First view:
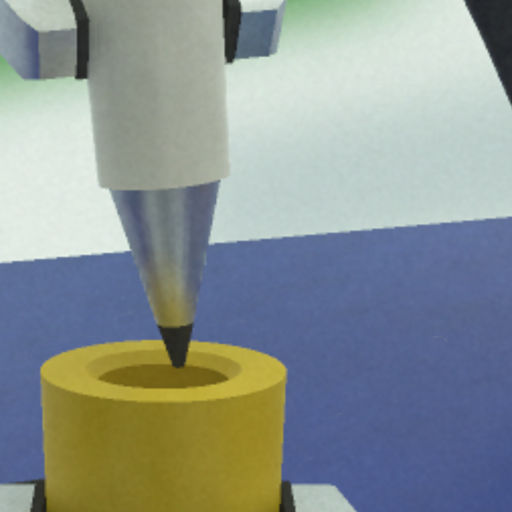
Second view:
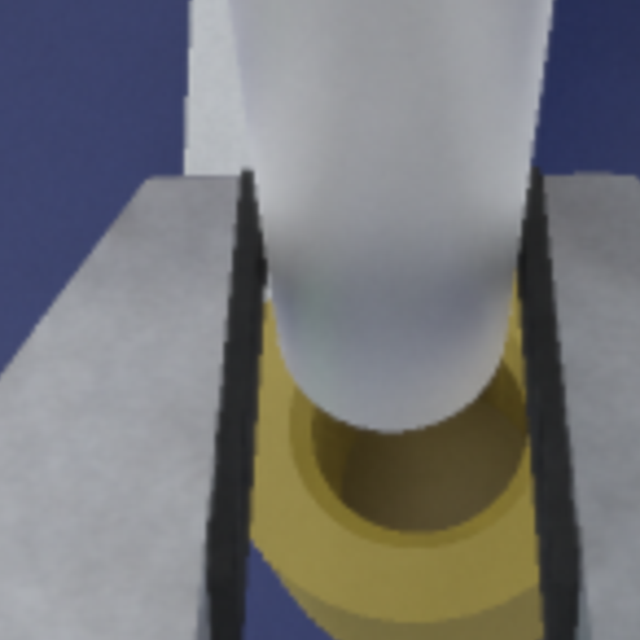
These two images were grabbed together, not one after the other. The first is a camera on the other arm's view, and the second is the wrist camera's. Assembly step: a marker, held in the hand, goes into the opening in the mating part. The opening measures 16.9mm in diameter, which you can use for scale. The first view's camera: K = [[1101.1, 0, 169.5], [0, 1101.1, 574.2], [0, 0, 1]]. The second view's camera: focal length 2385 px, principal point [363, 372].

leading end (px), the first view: [178, 365]
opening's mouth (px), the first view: [163, 367]
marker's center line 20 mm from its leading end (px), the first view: [166, 203]
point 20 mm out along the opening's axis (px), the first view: [163, 203]
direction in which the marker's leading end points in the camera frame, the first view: [0.08, 0.88, 0.47]
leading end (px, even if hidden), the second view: [392, 416]
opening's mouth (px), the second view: [417, 421]
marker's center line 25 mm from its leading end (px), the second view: [391, 309]
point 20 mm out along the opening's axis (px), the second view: [392, 347]
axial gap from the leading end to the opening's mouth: 0.2 mm
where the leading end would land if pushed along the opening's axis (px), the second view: [392, 417]
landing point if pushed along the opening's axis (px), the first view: [178, 367]
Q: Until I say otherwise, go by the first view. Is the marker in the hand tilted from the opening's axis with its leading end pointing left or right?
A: right
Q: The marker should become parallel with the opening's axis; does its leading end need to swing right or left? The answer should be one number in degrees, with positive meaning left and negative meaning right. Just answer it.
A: +5
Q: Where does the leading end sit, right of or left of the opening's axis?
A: right
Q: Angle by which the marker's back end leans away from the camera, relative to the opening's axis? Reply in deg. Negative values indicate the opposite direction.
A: -3
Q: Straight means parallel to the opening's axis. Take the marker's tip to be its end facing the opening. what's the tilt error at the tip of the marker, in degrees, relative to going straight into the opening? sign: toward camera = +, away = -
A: -3°
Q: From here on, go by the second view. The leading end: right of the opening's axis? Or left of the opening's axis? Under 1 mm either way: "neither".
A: left
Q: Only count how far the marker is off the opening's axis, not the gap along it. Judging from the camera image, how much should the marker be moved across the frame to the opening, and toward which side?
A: 1.7 mm toward the right
